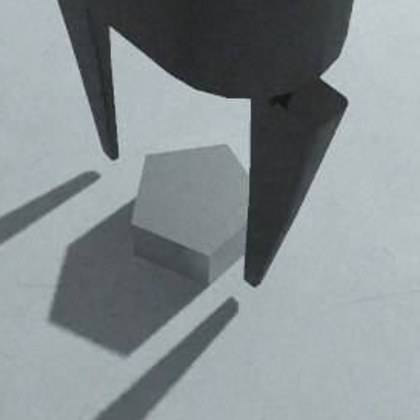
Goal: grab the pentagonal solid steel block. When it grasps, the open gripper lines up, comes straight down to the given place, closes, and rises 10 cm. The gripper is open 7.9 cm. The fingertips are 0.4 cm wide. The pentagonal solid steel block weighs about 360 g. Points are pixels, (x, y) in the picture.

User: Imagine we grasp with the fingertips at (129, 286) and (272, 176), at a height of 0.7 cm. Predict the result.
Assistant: It's held firmly, and lifts cleanly.
